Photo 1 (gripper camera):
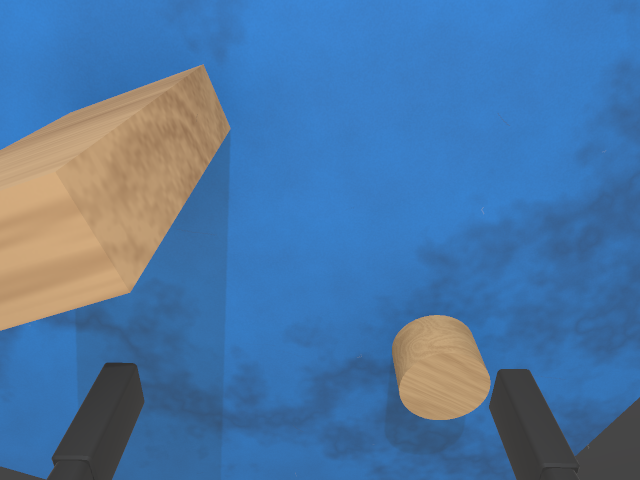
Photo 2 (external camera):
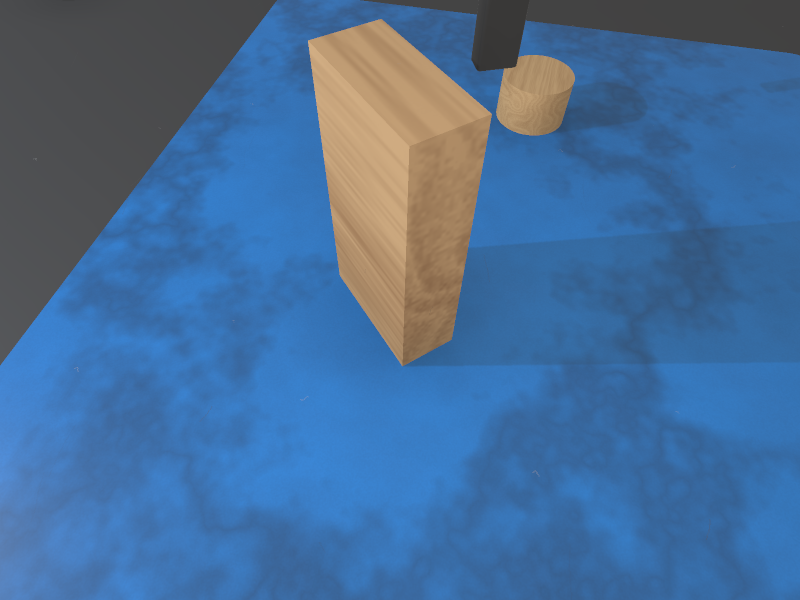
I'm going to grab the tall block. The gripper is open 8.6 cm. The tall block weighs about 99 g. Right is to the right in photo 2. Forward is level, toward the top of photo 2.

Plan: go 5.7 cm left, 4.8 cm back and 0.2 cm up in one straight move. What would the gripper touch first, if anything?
The tall block
